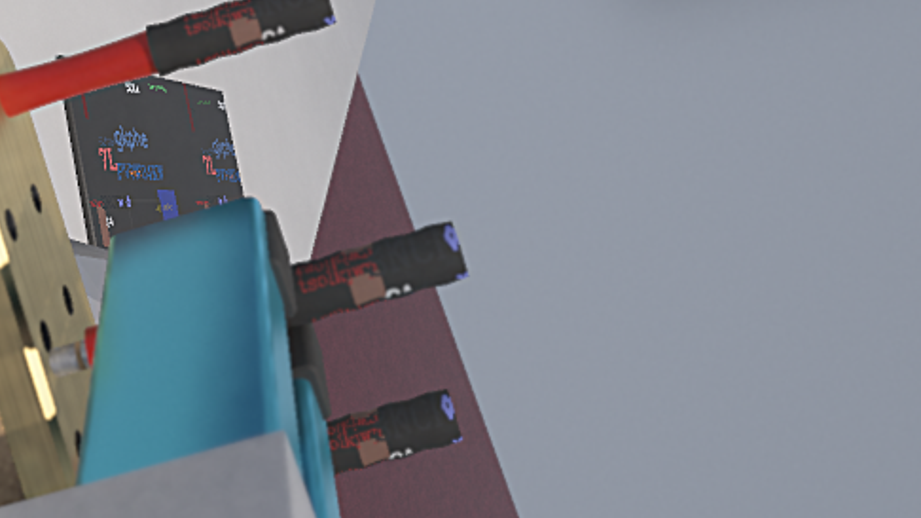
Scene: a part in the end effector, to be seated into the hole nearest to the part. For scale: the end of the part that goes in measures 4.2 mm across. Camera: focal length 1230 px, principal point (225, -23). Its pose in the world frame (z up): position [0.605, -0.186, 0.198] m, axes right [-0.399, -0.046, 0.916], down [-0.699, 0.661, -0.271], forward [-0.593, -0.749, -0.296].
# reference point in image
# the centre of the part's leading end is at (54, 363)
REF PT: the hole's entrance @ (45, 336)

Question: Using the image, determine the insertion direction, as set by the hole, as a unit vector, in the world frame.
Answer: [0.14, 0.18, -0.97]

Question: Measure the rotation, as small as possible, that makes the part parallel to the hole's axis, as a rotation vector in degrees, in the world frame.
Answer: [0, 0, 0]

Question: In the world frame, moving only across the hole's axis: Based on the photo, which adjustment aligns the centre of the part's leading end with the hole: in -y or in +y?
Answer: -y

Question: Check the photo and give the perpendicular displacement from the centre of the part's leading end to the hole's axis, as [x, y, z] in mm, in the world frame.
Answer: [-0.5, -5.5, -1.1]

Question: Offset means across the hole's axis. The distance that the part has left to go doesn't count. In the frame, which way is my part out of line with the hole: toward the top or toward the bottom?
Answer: bottom

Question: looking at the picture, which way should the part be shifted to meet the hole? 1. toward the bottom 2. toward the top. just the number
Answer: 2

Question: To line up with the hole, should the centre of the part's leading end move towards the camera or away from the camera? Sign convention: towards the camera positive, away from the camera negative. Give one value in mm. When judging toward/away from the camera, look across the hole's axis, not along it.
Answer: -4

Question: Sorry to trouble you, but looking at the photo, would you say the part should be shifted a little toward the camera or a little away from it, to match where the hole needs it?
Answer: away

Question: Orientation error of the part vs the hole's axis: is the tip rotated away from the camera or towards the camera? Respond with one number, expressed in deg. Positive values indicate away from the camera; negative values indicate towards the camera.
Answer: 0

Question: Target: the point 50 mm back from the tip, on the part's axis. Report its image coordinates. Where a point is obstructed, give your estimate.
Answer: (378, 271)

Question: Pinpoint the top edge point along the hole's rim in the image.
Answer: (42, 320)

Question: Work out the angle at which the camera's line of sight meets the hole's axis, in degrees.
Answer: 74 degrees

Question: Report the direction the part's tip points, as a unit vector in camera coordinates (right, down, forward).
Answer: [-0.95, 0.29, 0.07]

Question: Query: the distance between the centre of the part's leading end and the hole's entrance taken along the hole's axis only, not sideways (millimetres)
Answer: 1 mm

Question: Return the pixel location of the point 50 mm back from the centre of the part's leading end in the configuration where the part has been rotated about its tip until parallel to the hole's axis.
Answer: (378, 271)

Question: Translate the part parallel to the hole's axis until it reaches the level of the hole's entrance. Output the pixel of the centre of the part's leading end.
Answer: (44, 365)

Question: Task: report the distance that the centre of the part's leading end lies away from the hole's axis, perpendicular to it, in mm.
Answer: 6 mm
